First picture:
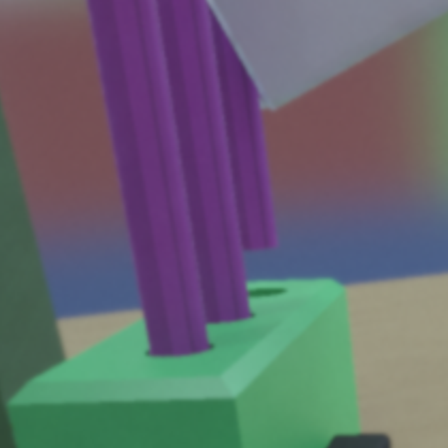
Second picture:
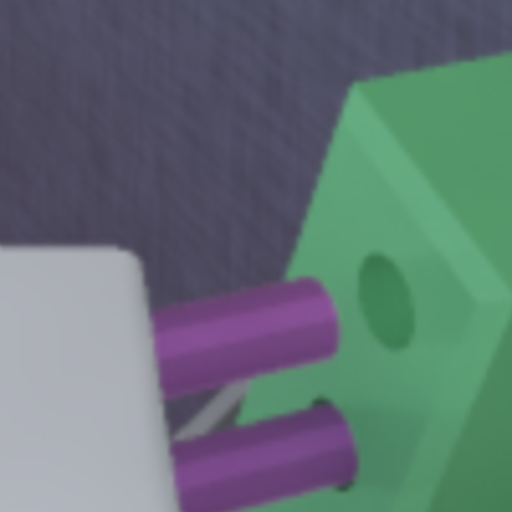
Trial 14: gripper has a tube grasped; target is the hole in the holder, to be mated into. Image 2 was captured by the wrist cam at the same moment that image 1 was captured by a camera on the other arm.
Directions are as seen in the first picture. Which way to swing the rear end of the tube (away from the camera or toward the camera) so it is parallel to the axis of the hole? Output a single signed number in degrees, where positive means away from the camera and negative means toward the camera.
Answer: 0

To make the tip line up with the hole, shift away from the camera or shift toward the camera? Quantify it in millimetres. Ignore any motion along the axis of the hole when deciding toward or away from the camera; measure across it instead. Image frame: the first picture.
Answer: 0.0 mm
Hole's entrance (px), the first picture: (260, 292)
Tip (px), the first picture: (254, 247)
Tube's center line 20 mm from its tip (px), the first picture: (232, 81)
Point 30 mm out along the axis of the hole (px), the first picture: (227, 44)
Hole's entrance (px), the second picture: (385, 301)
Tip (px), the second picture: (316, 317)
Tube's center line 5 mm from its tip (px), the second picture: (255, 332)
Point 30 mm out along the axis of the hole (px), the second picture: (10, 389)
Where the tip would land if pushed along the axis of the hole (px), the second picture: (385, 301)
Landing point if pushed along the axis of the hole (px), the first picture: (260, 292)

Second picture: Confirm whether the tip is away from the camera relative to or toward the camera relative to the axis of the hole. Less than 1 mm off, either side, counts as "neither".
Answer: neither
